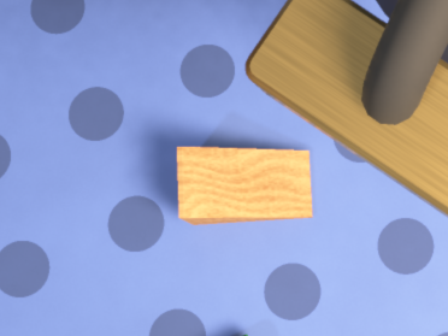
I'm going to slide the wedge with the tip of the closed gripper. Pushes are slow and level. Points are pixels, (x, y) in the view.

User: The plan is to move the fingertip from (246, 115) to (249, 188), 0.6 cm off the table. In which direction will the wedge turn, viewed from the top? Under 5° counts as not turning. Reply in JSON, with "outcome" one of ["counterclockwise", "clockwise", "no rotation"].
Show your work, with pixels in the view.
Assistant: In the view, it goes mostly down.
The center of mass is at (231, 186).
The push's line passes right of the center of mass.
Pushing down, right of the center of mass, turns it clockwise.
Answer: {"outcome": "clockwise"}
